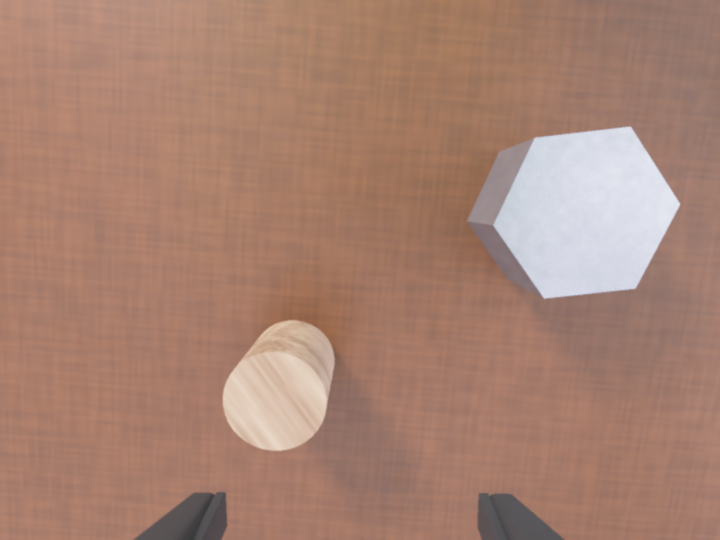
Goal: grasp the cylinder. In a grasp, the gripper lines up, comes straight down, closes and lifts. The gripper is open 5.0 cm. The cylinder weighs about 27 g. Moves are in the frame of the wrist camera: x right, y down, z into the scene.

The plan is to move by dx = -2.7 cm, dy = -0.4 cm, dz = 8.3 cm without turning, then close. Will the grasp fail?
No.

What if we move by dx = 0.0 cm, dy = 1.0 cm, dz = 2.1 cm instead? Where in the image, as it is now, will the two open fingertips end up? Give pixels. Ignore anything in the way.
(252, 504) and (455, 505)

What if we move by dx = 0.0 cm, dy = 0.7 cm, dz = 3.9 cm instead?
(266, 462) and (442, 462)
